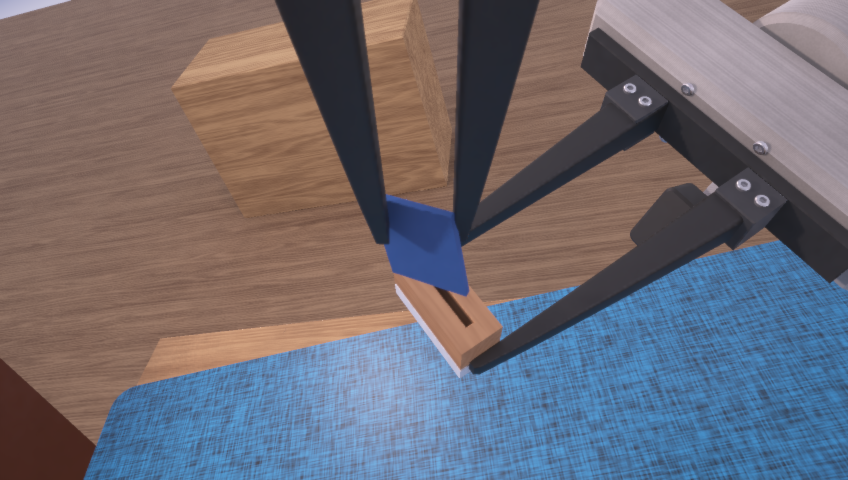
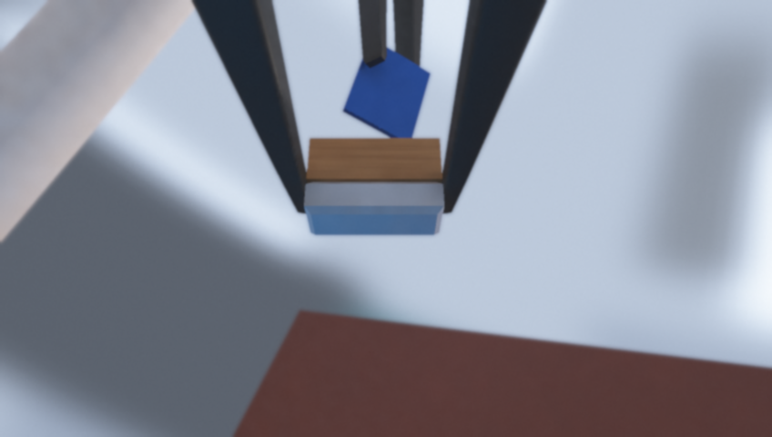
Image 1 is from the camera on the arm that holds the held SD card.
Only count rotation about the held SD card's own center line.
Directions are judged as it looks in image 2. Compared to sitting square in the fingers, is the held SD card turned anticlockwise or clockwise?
Anticlockwise
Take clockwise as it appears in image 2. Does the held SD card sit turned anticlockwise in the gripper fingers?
Yes
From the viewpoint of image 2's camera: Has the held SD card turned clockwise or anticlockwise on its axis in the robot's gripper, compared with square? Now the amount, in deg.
Anticlockwise, 29°
